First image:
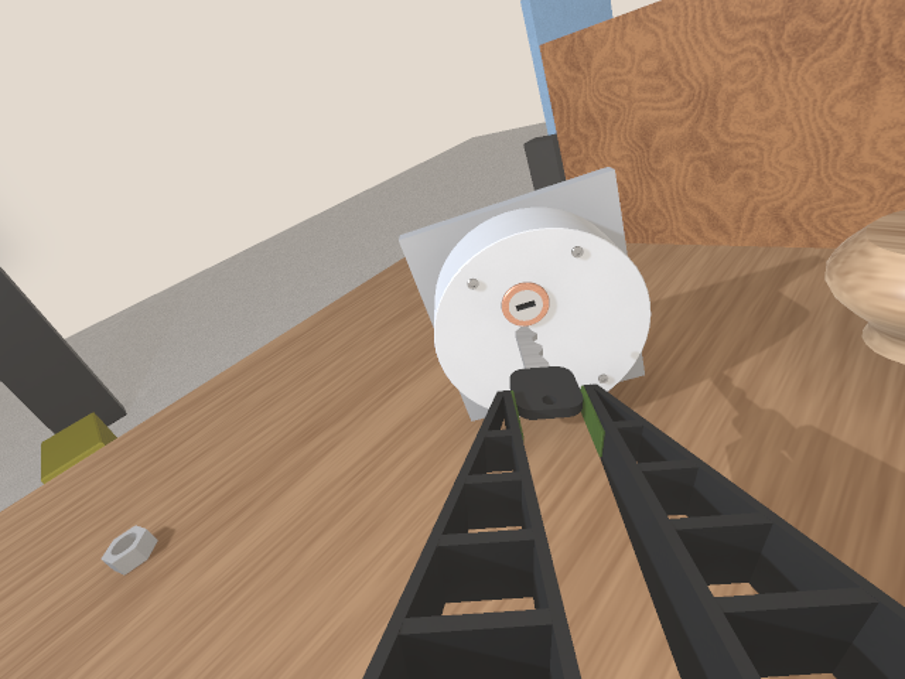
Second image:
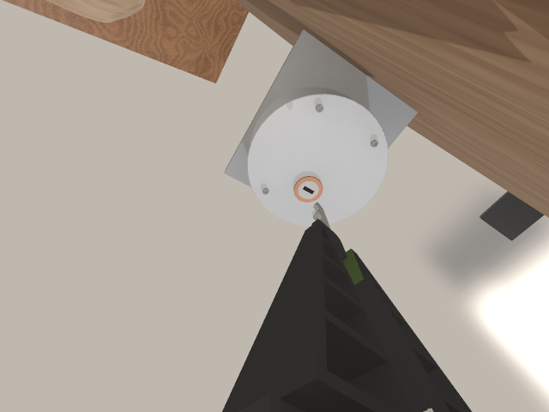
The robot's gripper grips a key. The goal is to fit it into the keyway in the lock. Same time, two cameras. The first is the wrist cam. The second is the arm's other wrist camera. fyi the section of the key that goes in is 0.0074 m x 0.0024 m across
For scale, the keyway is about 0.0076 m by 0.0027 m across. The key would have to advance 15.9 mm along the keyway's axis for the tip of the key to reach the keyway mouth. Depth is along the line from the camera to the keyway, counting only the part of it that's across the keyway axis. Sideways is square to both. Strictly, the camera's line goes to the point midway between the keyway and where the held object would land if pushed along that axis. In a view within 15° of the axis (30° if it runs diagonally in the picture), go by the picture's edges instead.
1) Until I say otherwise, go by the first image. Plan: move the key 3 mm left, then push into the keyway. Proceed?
No. That move goes the wrong way. Turn the key 14° counterclockwise, as seen from its back end. Move the key 3 mm right. Then guide it straight in.
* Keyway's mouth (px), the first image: [525, 305]
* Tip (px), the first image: [524, 329]
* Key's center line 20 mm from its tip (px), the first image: [534, 361]
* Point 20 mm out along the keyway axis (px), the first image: [535, 331]
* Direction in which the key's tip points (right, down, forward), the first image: [-0.04, -0.50, 0.87]
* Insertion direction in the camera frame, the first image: [-0.03, -0.47, 0.88]
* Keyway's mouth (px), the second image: [308, 190]
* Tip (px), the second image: [316, 204]
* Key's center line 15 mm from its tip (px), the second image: [321, 217]
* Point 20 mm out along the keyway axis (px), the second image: [312, 206]
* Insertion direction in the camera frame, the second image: [-0.03, -0.47, 0.88]
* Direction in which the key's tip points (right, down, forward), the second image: [-0.04, -0.45, 0.89]
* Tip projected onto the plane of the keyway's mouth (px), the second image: [313, 191]
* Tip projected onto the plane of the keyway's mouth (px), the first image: [517, 309]

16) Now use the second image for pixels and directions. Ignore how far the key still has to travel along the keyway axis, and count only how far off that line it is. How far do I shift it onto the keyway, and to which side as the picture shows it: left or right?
3 mm to the left

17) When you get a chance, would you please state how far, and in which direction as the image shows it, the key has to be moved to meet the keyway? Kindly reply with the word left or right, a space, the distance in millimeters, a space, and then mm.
left 3 mm
